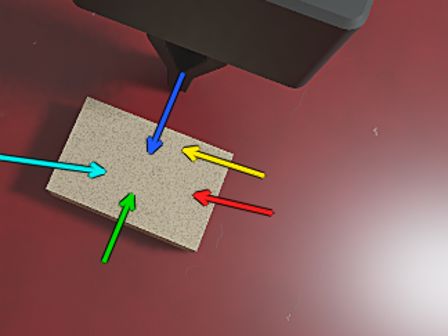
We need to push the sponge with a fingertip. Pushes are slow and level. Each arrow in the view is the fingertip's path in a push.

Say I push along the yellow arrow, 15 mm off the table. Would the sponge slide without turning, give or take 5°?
No
